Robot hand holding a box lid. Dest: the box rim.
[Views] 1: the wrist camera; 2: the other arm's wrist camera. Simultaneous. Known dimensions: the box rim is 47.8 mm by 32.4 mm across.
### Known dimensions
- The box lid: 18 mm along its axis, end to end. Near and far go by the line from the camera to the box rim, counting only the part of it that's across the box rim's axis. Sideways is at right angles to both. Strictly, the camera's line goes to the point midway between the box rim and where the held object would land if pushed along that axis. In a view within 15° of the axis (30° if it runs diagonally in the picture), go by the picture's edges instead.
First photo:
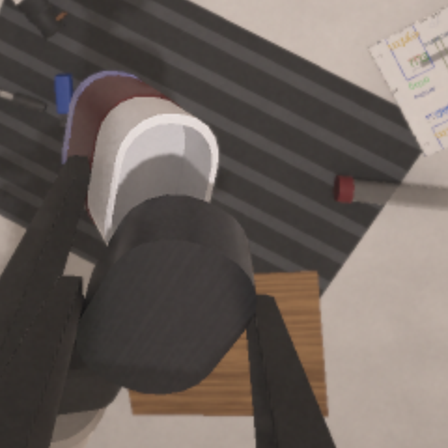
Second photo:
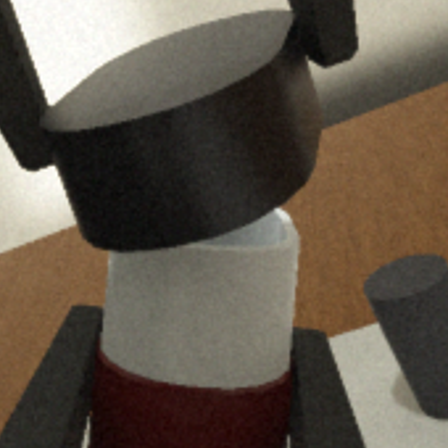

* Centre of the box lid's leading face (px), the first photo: [166, 271]
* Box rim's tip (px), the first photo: [162, 192]
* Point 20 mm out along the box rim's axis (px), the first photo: [191, 224]
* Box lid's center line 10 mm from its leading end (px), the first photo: [164, 298]
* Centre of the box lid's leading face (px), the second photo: [209, 163]
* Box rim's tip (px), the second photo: [206, 216]
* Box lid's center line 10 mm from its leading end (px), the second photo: [190, 106]
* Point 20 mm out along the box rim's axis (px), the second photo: [215, 109]
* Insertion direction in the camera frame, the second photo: [-0.09, 1.00, -0.02]
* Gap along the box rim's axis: 12.1 mm
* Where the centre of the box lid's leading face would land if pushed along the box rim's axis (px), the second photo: [203, 239]
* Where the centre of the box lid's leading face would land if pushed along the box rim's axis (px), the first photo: [151, 248]
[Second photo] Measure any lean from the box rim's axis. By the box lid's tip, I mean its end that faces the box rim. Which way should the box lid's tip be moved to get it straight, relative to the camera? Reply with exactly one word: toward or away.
toward
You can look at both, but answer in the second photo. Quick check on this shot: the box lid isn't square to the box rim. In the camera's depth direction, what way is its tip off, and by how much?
Away from the camera, 15°
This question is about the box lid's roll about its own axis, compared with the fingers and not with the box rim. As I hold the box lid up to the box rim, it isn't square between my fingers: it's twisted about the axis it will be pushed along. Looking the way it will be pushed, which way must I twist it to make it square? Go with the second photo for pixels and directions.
Counterclockwise
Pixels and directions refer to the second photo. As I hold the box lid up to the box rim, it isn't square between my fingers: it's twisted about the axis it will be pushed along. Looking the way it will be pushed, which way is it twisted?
Clockwise
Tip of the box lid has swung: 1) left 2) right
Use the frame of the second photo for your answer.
2
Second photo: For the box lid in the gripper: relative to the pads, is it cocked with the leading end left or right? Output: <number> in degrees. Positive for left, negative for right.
0
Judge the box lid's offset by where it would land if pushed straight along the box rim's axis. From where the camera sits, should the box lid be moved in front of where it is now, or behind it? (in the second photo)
behind
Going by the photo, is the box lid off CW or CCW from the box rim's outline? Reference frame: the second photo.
It's off 14° CW.
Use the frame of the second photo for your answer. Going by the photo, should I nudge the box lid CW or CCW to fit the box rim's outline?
Nudge it 14° CCW.
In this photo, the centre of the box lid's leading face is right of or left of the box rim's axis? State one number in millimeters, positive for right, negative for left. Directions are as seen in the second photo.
-0.2
